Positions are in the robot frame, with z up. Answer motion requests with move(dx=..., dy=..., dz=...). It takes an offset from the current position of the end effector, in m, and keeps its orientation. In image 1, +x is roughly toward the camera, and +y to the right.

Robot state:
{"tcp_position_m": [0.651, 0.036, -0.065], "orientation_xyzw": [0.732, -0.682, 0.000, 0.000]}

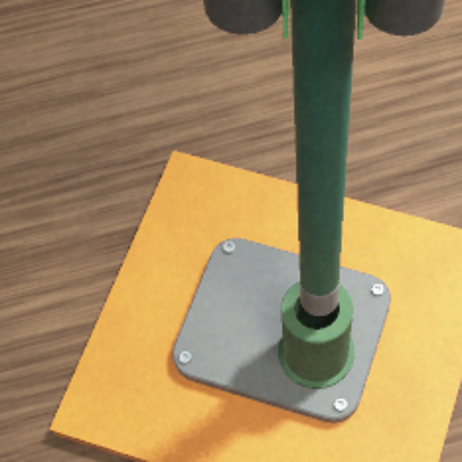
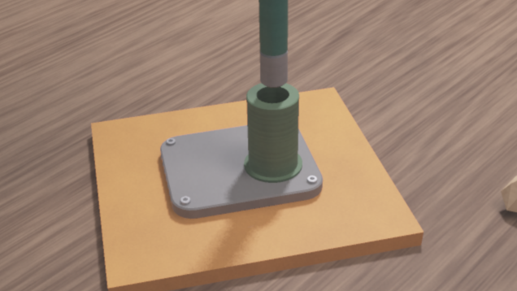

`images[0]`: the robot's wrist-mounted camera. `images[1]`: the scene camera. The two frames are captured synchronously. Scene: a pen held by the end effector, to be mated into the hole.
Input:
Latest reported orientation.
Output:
[0.732, -0.682, 0.000, 0.000]
